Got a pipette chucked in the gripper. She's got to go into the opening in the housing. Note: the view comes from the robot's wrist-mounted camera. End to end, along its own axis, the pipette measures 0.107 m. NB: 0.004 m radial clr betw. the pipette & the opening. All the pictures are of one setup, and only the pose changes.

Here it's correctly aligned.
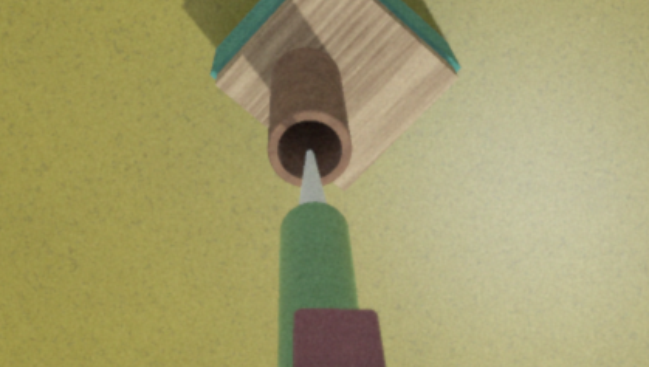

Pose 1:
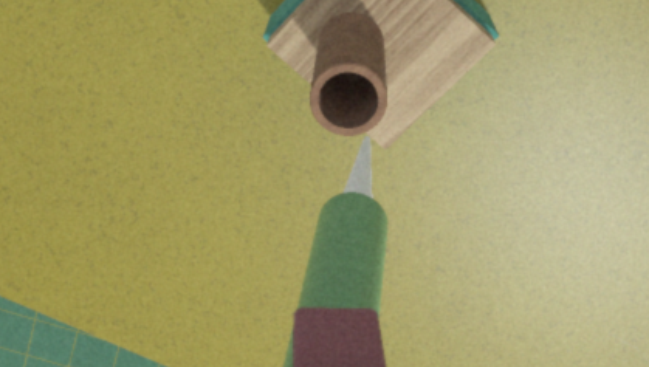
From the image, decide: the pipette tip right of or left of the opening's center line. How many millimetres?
5 mm right

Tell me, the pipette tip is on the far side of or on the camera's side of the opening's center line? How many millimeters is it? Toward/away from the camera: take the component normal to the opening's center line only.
0 mm

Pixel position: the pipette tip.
(367, 139)

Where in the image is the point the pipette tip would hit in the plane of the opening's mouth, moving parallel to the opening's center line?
(367, 102)

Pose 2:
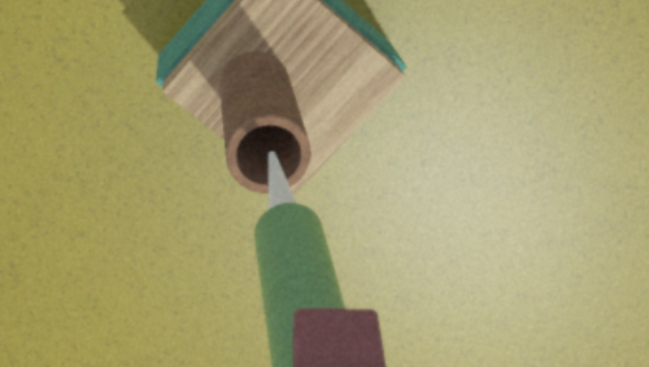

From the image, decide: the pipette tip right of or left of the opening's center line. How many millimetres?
1 mm right

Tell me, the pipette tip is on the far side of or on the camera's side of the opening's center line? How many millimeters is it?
0 mm

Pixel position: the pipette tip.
(272, 154)

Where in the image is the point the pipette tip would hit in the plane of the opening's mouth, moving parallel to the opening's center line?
(271, 154)

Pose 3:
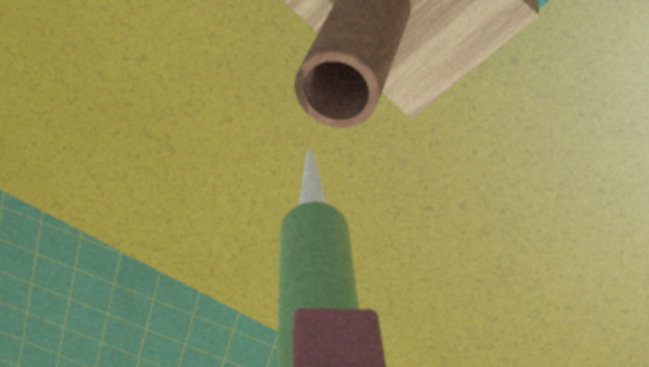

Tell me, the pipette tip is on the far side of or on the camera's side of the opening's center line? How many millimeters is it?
16 mm to the far side

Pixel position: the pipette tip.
(309, 153)

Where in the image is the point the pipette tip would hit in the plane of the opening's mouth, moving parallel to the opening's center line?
(314, 142)

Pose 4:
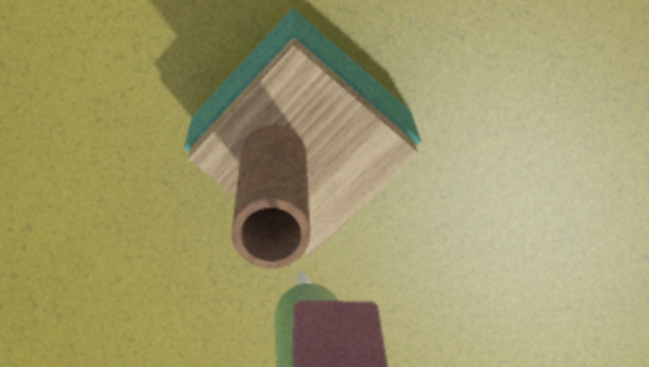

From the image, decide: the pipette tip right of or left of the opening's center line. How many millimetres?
8 mm right

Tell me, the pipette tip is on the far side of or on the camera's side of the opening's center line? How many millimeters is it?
3 mm to the far side

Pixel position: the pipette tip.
(301, 274)

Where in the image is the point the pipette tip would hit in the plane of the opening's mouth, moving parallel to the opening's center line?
(300, 245)
